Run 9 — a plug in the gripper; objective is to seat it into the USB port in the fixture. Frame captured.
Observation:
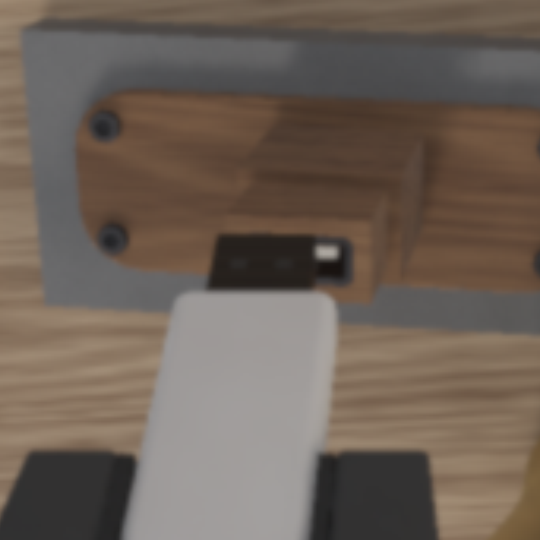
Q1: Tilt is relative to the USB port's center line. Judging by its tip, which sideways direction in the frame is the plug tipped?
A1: Left
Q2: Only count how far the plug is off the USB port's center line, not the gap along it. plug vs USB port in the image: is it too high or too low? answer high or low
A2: high
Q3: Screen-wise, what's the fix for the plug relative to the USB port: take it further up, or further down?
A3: Take it further down on the screen.
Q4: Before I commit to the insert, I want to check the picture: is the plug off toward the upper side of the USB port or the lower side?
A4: It's off toward the upper side in the picture.
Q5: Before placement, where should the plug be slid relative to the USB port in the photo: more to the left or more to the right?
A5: It should be slid more to the right.
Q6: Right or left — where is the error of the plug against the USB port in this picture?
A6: Left
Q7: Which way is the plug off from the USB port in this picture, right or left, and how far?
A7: Left, 1.5 mm
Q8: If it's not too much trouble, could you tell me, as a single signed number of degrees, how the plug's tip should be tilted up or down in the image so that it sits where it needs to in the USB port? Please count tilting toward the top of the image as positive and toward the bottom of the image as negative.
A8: -19.6°
